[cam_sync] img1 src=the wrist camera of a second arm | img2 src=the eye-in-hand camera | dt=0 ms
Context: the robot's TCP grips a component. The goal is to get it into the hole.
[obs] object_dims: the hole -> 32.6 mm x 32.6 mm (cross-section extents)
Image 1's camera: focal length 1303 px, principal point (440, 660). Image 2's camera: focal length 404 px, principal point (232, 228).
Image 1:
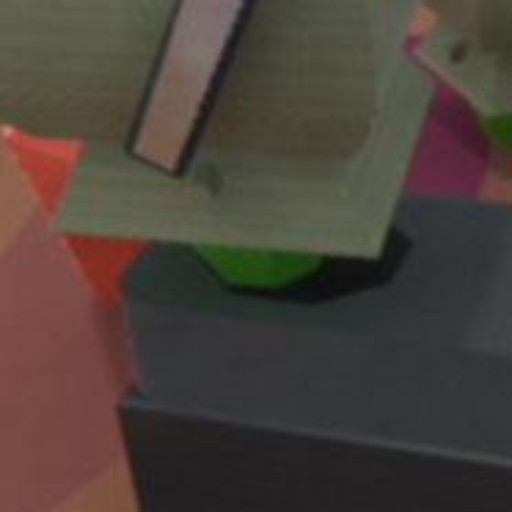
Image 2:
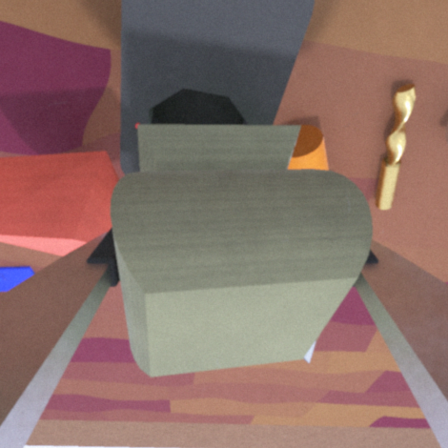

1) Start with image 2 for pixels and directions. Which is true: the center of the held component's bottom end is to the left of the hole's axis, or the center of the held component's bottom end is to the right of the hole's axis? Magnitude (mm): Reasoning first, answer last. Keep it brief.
Leading end at (207, 154), hole at (197, 136)
Gap along the axis ≈ 1.7 mm
Pushed straight in, it lands at (207, 150)
Its miss has a component of 10.4 px to the right
Scale that way ≈ 3.02 px/mm
Offset = 10.4 / 3.02 = 3.4 mm
Answer: Right, 3.4 mm
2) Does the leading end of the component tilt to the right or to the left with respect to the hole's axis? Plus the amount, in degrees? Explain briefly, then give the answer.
Leading end at (207, 154)
50 mm back along its center line: (231, 280)
If it were straight, that would be at (199, 280)
The difference has a component of 31.9 px to the right
At about 3.87 px/mm, that's 31.9 / 3.87 = 8.2 mm
Its back end leans asin(8.2 / 50) = 9° that way, so its leading end points to the left
Answer: Left, 9°
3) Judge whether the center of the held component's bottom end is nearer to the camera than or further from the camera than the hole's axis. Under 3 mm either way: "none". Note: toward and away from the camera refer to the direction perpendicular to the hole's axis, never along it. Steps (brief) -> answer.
Image 2: leading end at (207, 154), hole at (197, 136)
Image 1: leading end at (266, 248), hole at (306, 250)
Let g be the gap along the axis, d the offset away from image 2's camera, and s the offset to the right in image 2
s ≈ 3.4 mm
In image 2 it looks 5.5 mm out along the axis: 0.61 g + 0.79 d - 0.02 s = 5.5
In image 1 it looks 0.7 mm out along the axis: 0.89 g + 0.13 d - 0.44 s = 0.7
Solving: g = 1.6 mm, d = 5.8 mm
Answer: Further
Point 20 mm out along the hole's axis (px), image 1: (295, 128)
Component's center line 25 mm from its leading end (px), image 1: (240, 103)
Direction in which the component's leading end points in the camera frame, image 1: [0.04, 0.58, 0.81]
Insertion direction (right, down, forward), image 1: [0.01, 0.71, 0.71]
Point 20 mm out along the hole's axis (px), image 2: (194, 178)
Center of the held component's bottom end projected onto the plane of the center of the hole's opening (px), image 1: (267, 258)
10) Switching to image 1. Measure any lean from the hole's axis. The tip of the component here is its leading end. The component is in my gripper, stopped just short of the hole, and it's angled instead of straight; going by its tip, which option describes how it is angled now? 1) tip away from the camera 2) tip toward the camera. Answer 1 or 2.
1
